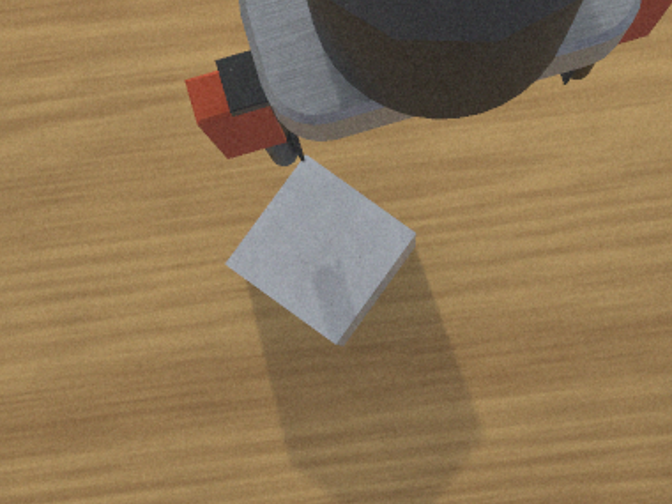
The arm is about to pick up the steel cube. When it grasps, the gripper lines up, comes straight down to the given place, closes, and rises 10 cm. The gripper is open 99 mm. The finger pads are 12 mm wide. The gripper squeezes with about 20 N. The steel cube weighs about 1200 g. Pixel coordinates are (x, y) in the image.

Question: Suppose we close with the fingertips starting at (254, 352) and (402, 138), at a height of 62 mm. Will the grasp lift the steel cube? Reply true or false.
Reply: false
